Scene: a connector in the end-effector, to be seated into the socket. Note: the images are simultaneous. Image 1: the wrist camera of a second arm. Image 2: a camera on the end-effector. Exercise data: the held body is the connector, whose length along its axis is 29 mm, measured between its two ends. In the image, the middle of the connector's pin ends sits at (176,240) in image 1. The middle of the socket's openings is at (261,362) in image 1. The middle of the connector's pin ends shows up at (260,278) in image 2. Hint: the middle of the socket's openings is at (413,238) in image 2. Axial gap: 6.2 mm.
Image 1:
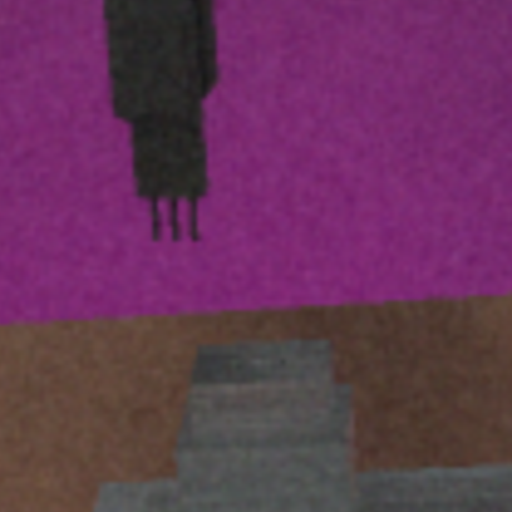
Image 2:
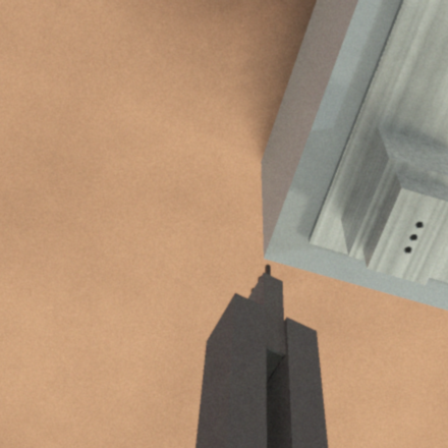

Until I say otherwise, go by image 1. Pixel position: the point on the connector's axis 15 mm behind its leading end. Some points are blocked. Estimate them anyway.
(167,130)
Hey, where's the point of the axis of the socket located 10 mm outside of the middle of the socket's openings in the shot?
(255,285)
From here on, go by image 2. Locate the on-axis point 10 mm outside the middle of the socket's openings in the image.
(423,265)
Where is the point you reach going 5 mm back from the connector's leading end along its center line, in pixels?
(260,292)
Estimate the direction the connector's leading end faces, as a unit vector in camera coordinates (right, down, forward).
[0.06, -0.46, 0.89]
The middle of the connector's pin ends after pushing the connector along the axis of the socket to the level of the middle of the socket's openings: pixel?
(260,261)
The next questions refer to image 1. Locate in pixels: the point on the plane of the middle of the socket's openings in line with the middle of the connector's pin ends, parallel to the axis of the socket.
(180,284)
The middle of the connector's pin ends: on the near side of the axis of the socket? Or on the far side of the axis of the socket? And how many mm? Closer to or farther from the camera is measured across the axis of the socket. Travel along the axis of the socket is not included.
far side, 25 mm
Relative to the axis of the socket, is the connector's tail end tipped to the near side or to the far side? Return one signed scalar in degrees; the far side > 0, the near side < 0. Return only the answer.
+1
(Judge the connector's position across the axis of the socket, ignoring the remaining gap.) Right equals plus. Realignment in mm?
9 mm
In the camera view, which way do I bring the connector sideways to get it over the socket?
To the right
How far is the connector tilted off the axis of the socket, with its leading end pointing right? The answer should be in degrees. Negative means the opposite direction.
-1
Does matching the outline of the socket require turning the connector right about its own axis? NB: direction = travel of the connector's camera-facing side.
yes
